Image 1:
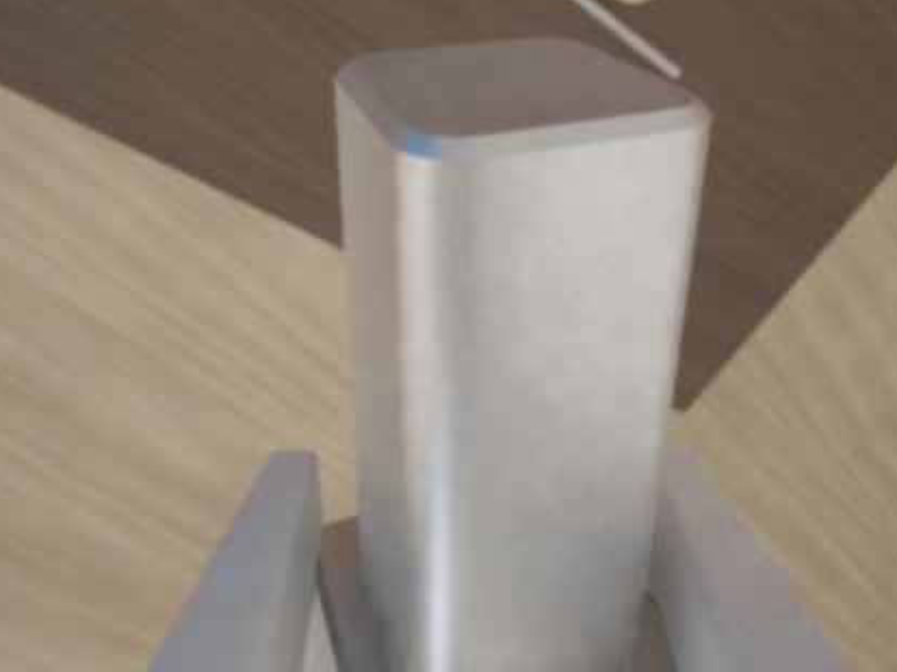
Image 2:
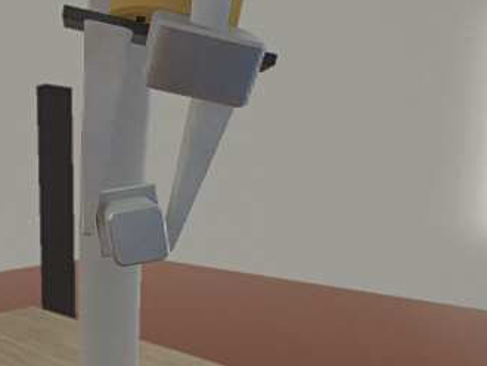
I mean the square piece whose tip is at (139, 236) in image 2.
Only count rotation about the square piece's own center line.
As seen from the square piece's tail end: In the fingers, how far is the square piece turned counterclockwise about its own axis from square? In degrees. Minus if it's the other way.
-21
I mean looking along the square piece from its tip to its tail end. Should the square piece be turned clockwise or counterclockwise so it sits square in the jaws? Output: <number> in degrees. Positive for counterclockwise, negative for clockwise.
-21
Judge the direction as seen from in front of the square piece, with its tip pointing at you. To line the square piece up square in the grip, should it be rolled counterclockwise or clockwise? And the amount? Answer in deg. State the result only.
clockwise, 21°
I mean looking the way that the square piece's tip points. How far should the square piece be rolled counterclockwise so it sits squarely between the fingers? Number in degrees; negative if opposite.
+21
